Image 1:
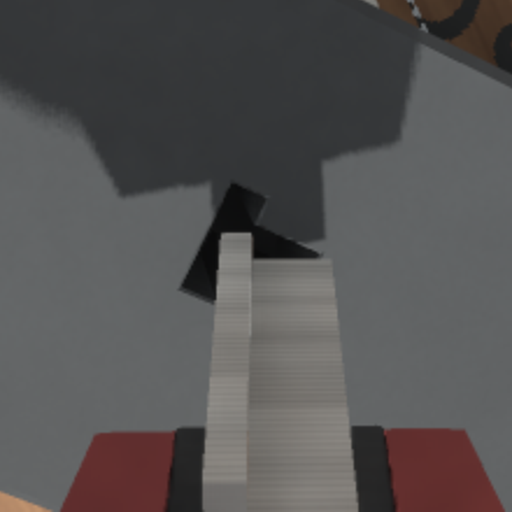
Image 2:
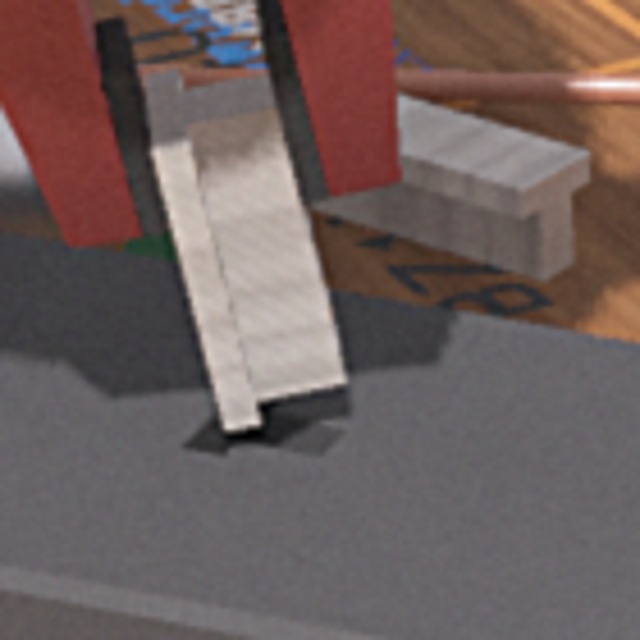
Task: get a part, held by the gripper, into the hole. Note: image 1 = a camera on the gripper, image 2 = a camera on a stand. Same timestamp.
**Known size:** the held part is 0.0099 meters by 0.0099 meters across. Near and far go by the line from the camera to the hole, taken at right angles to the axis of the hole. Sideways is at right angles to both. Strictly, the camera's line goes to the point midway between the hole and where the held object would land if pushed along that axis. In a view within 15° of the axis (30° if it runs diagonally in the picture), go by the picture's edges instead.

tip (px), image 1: (276, 280)
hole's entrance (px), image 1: (257, 257)
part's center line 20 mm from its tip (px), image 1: (279, 446)
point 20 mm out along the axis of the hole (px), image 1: (301, 346)
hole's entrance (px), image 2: (271, 428)
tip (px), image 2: (281, 377)
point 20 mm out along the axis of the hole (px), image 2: (263, 200)
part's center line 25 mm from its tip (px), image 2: (220, 135)
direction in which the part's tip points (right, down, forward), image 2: [0.14, 0.72, 0.67]
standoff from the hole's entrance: 4.8 mm
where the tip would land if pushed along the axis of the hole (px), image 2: (283, 431)
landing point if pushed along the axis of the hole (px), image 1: (267, 262)
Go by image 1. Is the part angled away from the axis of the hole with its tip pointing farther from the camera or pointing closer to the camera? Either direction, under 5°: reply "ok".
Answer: closer
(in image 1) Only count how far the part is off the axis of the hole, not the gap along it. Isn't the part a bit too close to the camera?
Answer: No
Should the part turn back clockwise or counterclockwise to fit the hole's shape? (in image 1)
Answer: clockwise
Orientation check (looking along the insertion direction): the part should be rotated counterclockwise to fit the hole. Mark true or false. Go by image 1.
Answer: False
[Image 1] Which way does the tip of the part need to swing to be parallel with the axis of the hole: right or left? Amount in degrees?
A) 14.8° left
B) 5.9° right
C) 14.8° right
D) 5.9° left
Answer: A
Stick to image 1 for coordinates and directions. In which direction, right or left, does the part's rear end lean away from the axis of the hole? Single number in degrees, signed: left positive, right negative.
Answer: 14.8
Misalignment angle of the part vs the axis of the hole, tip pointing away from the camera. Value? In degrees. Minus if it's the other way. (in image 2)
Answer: 14.6
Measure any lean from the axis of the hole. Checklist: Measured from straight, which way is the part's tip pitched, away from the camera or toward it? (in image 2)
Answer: The tip is pitched 14.6° away from the camera.
